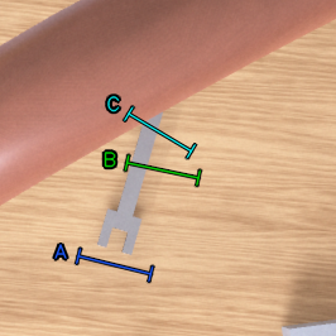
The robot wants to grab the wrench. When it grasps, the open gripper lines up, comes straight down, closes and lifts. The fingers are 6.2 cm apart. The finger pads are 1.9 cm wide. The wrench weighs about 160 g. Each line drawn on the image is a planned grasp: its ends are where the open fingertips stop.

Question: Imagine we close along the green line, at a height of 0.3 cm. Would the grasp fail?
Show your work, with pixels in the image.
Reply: Open fingertips: (127, 162) and (198, 177)
Way in: clear.
The fingers overlap it by 0.5 cm from their tips.
Width at the pads: 1.3 cm
Once gripped, the pads press on it head-on.
Weight: about 160 g
Center of mass: (138, 165), 0.1 cm horizontally from the middle of where it's gripped
The pads can hold that.
Answer: No
